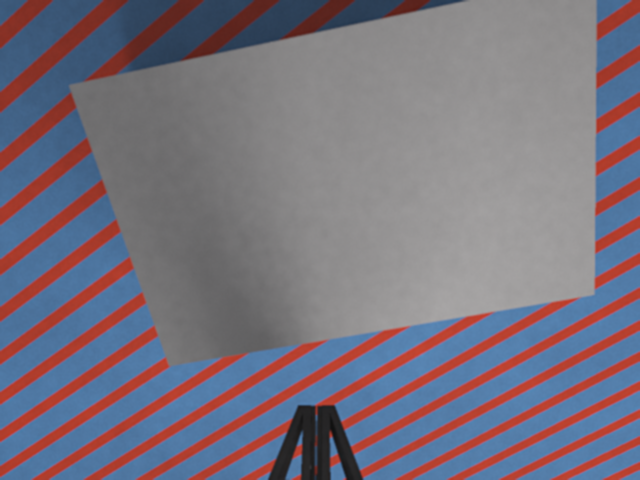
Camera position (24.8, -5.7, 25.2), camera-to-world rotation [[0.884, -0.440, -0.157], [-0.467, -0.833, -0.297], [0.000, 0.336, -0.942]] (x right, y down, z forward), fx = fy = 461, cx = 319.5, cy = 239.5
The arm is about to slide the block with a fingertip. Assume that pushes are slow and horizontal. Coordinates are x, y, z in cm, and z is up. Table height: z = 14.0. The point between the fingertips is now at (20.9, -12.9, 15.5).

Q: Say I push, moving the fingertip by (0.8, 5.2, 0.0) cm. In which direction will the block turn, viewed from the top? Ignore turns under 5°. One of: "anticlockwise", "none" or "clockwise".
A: clockwise

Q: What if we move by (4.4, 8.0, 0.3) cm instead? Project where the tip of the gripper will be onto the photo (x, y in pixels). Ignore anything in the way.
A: (322, 23)

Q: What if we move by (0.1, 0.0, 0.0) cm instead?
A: (318, 411)
